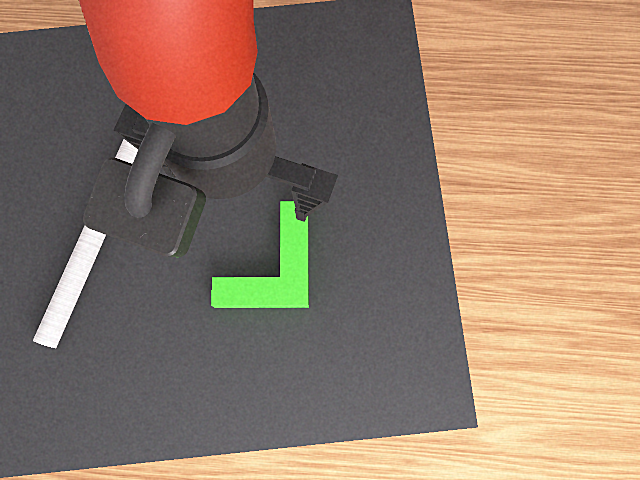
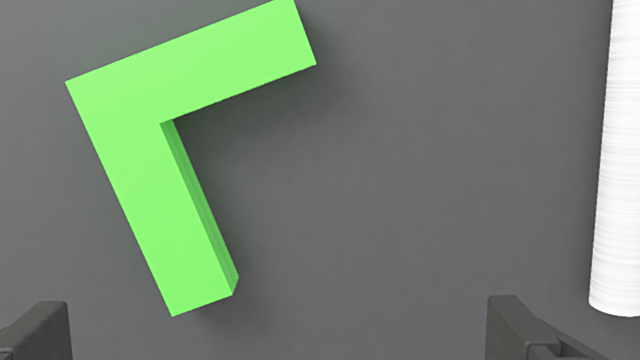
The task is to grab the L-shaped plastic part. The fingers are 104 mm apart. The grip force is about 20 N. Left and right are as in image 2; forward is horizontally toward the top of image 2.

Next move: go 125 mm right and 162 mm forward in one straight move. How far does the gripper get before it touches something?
All the way
